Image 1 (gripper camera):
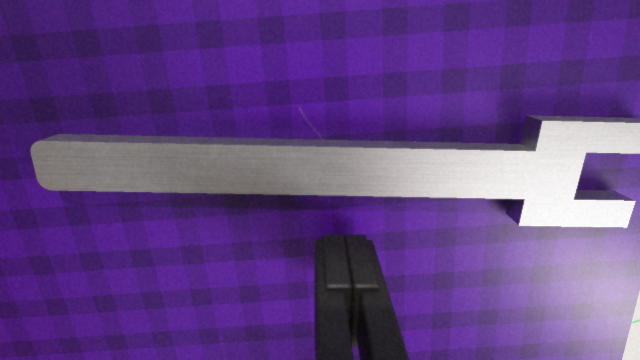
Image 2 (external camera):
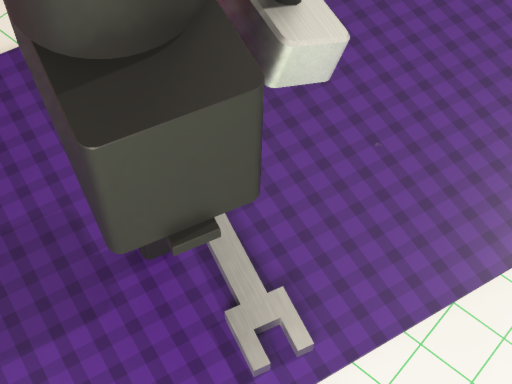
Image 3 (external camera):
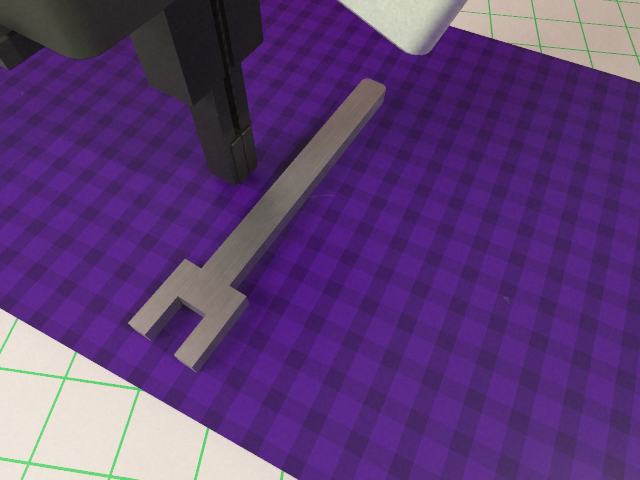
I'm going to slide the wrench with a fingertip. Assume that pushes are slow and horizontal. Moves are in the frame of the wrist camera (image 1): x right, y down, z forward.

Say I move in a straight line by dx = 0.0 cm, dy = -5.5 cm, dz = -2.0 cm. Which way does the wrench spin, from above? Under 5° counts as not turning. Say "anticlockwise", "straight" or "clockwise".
clockwise
